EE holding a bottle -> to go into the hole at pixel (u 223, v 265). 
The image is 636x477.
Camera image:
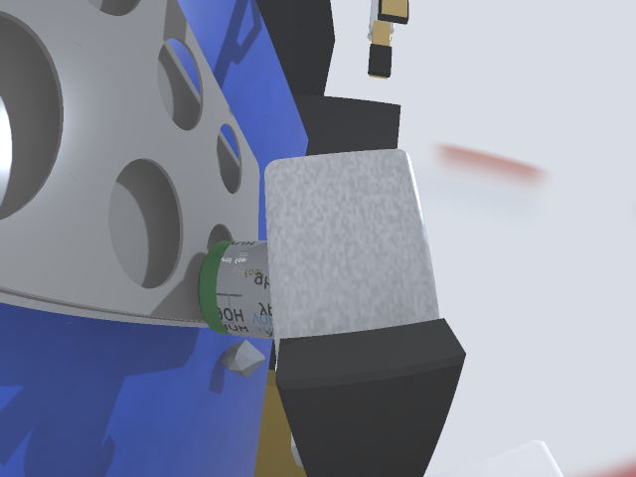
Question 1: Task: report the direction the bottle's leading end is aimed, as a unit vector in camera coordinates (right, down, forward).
[-0.98, 0.02, 0.18]

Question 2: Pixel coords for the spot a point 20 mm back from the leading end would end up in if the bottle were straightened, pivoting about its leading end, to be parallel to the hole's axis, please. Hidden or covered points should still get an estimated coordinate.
(262, 285)

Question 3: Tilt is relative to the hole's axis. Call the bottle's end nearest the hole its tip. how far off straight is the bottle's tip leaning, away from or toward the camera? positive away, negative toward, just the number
+6°

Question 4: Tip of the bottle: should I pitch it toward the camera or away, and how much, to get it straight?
Toward, 6°

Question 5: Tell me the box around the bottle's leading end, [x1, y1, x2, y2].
[197, 246, 238, 328]

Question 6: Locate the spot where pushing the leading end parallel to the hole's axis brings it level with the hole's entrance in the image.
(208, 287)

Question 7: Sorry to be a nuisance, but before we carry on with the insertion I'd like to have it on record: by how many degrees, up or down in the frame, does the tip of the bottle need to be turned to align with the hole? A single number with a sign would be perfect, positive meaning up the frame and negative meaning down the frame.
-4°

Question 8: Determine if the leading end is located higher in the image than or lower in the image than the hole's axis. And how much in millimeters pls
Lower, 10.9 mm

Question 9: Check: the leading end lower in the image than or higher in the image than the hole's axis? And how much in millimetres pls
Lower, 10.9 mm

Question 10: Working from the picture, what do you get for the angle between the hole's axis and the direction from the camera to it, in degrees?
68°

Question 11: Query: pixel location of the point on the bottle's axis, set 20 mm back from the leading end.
(260, 289)

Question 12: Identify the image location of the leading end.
(220, 287)

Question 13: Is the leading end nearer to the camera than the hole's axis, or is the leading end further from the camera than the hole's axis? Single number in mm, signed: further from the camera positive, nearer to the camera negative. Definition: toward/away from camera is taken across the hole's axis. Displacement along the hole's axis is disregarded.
-20.7

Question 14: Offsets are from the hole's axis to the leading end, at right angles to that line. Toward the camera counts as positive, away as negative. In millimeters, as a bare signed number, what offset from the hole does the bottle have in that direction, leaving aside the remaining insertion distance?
20.7
